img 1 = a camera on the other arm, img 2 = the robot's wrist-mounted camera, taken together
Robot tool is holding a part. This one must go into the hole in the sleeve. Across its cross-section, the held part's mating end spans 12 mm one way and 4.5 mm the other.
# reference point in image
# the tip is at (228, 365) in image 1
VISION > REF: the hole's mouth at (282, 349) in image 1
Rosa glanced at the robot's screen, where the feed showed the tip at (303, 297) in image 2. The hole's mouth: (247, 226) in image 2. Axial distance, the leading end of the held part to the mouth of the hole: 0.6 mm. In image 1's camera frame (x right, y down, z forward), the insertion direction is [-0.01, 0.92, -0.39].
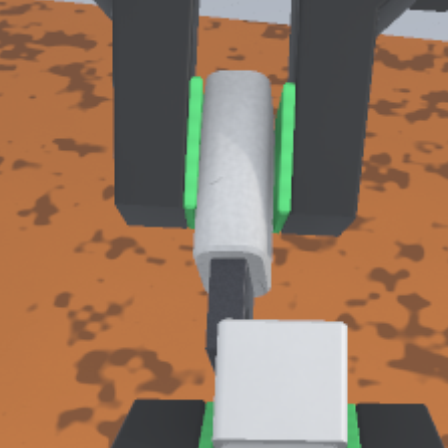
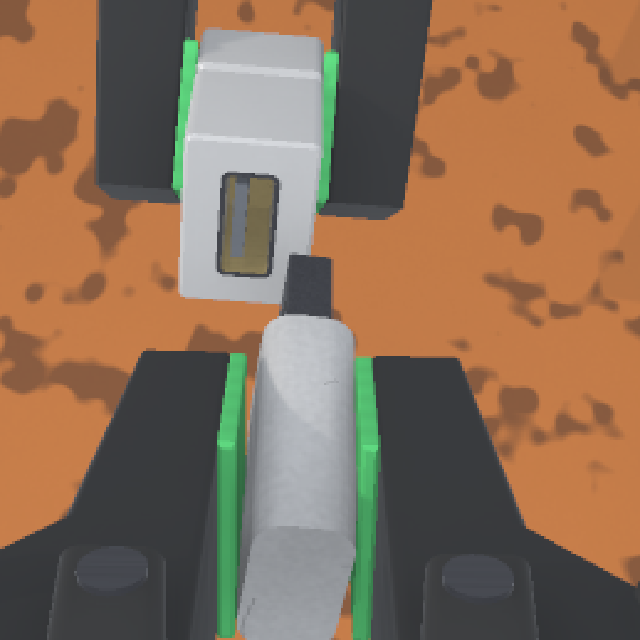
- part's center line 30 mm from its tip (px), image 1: (239, 152)
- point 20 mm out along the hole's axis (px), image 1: (286, 195)
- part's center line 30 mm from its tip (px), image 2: (296, 517)
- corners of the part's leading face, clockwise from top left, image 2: (289, 251), (332, 256), (315, 340), (275, 335)
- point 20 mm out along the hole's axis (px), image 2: (235, 359)
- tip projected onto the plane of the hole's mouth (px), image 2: (303, 293)
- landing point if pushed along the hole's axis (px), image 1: (228, 370)
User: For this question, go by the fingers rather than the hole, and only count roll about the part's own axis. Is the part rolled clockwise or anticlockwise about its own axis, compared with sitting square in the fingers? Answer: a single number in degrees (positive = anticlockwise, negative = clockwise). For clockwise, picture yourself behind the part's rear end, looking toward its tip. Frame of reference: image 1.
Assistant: -7.1
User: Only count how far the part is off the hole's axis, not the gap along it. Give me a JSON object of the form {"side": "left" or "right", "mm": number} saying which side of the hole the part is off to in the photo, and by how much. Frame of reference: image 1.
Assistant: {"side": "left", "mm": 6.3}
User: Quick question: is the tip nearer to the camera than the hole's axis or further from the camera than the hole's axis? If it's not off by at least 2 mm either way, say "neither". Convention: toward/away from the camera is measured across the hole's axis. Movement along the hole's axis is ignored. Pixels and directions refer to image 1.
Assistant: further
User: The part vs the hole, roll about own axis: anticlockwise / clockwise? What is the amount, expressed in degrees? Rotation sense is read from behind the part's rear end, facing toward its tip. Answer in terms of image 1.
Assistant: clockwise, 3.3°
